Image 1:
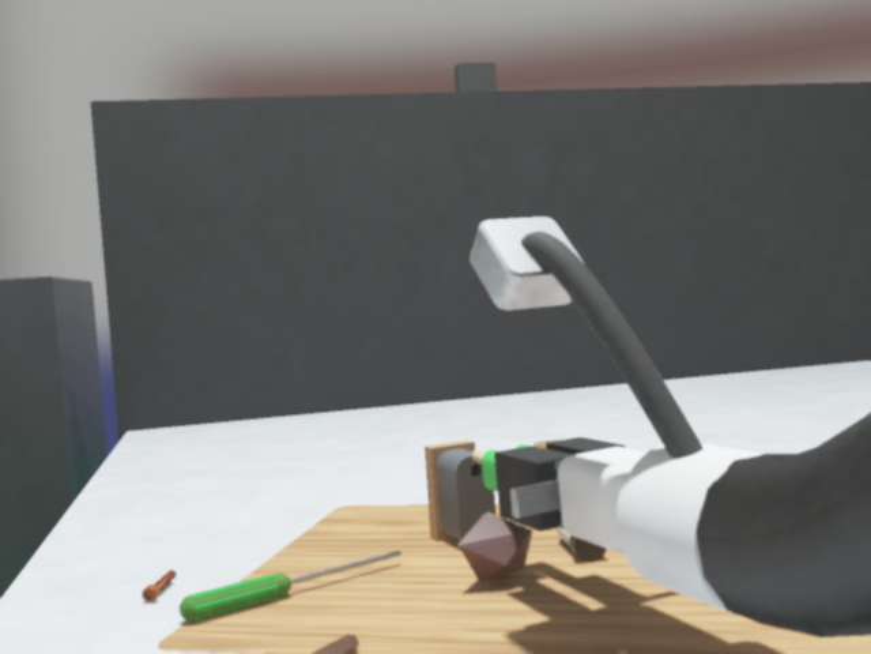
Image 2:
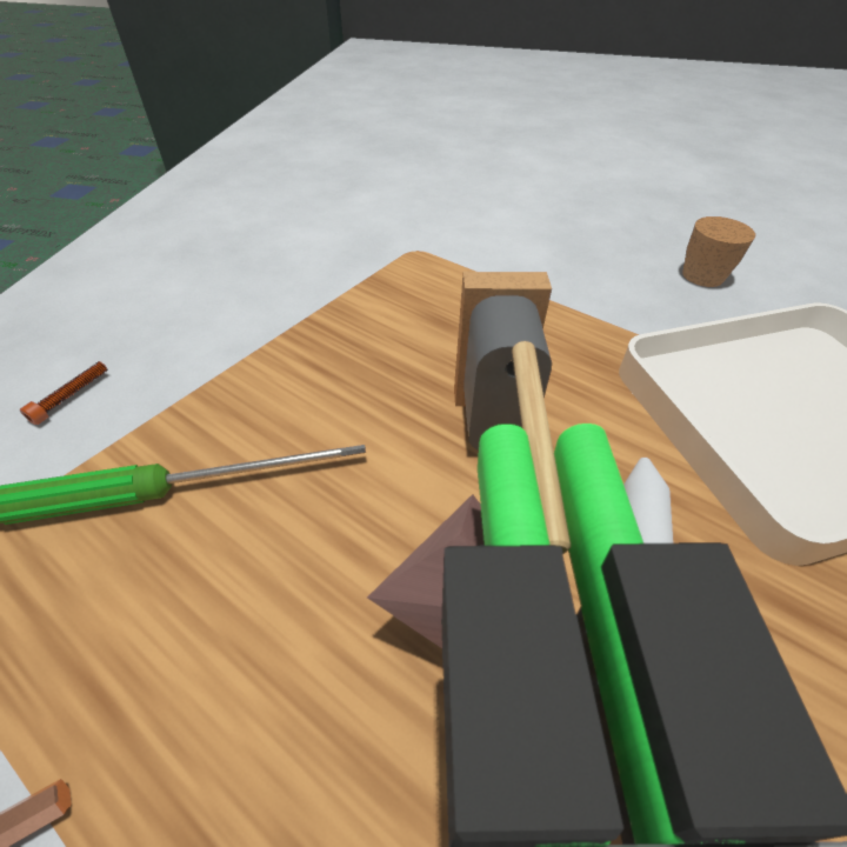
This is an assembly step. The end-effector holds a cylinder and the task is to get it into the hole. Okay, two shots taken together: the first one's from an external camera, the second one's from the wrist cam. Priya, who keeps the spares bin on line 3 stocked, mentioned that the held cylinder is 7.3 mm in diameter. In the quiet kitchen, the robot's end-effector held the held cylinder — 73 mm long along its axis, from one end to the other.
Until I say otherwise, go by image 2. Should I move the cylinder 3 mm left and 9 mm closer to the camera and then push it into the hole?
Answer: No. That move goes the wrong way. Swing the cylinder's back end 2 degrees right, pivoting on its tip. Move the cylinder 3 mm left and 9 mm farther from the camera. Then push it straight in.
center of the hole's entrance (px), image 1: [476, 470]
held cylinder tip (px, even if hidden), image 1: [476, 455]
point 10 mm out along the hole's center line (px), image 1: [483, 473]
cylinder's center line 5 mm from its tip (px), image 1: [479, 456]
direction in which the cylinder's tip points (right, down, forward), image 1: [-0.38, -0.04, 0.93]
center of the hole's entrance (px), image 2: [517, 368]
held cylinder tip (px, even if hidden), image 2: [523, 348]
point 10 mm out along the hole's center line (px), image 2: [521, 388]
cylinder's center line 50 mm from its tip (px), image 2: [542, 471]
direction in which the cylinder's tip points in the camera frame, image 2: [0.02, -0.75, 0.66]
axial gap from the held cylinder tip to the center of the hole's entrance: 1 mm
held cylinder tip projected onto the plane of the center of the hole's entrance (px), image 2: [522, 346]
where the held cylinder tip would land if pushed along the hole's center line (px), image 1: [475, 455]
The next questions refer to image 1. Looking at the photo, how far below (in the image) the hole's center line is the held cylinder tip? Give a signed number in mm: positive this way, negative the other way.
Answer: -9
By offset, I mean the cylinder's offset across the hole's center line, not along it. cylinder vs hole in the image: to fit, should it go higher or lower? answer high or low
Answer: low
